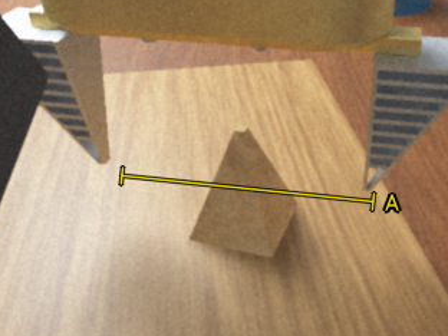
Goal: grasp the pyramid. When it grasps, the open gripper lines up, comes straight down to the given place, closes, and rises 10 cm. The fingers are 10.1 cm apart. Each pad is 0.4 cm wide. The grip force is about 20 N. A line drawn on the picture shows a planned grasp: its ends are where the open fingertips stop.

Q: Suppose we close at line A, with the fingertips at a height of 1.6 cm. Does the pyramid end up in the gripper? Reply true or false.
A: true
